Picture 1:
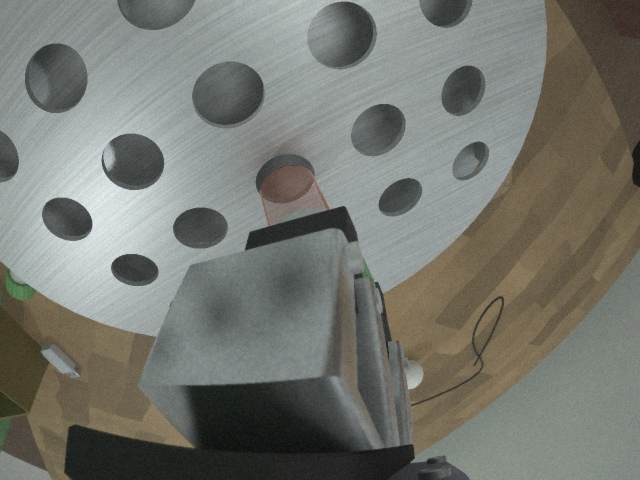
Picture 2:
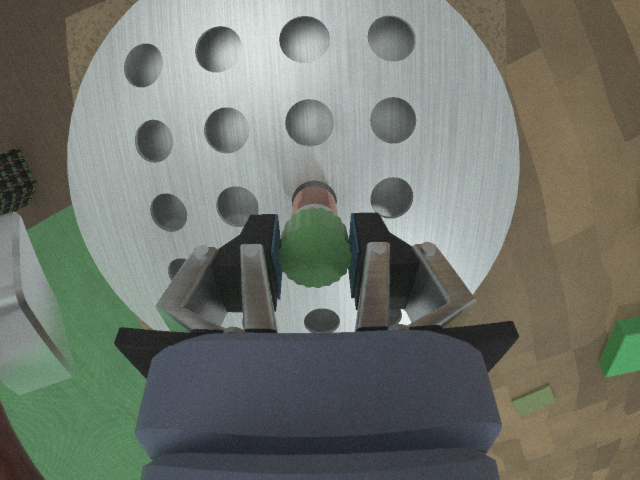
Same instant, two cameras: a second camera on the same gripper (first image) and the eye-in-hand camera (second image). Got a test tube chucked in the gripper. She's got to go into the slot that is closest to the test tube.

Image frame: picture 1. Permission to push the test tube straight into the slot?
Yes. It's lined up and straight, so push it straight in.
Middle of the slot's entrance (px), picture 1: (285, 179)
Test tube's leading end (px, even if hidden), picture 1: (287, 187)
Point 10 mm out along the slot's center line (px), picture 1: (291, 196)
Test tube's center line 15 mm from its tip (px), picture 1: (298, 215)
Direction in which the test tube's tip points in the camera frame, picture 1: [-0.28, -0.71, 0.65]
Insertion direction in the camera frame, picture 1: [-0.28, -0.71, 0.65]
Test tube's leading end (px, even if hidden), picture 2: (314, 205)
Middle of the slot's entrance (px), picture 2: (314, 202)
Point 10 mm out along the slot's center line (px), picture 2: (314, 209)
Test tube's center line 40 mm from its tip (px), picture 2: (314, 246)
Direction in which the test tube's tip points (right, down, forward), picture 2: [-0.02, -0.46, 0.89]
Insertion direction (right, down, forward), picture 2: [-0.02, -0.46, 0.89]
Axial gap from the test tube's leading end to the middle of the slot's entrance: 5 mm
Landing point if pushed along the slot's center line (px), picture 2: (314, 202)
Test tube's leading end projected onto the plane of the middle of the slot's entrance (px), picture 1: (285, 180)
